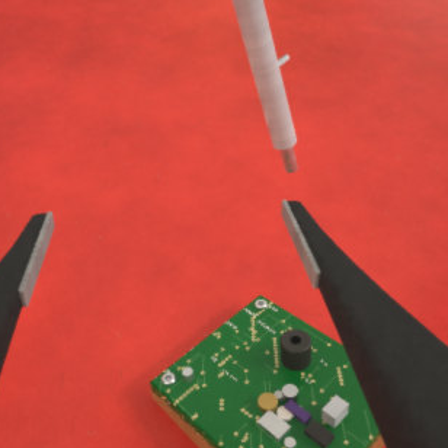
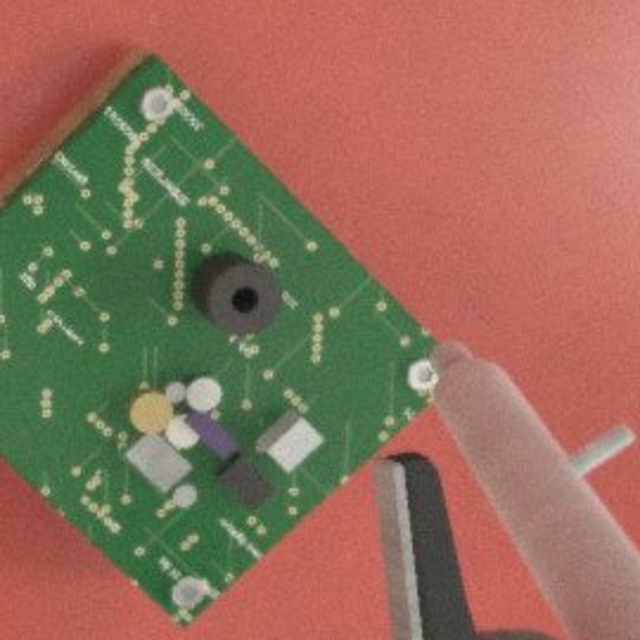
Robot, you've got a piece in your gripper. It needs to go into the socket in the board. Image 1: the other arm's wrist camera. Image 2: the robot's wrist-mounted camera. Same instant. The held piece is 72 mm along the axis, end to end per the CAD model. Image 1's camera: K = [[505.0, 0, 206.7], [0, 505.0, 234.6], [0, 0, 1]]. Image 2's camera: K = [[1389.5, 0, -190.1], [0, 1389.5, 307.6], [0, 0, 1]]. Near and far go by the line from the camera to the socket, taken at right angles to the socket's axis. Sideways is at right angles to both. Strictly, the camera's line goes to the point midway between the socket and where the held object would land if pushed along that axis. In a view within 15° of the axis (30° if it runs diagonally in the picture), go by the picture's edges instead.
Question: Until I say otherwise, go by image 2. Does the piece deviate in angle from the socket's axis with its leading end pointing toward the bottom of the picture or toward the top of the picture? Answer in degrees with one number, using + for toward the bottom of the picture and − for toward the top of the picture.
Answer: -11

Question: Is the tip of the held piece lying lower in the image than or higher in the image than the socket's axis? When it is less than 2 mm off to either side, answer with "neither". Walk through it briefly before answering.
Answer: Leading end at x=449, y=357, socket at x=245, y=300
Gap along the axis ≈ 68.8 mm
Pushed straight in, it lands at x=248, y=250
Its miss has a component of 44.7 px toward the top of the picture
Scale that way ≈ 6.63 px/mm
Offset = 44.7 / 6.63 = 6.7 mm
Answer: Higher

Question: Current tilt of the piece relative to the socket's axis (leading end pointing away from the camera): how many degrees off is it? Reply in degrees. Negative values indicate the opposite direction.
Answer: 7
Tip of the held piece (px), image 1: x=291, y=169
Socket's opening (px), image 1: x=295, y=339
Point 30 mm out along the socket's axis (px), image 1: x=294, y=280
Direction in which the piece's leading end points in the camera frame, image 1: [0.31, 0.69, 0.65]
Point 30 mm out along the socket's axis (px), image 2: x=313, y=345
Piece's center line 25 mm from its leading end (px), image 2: x=513, y=455
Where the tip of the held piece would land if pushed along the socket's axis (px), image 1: x=294, y=324
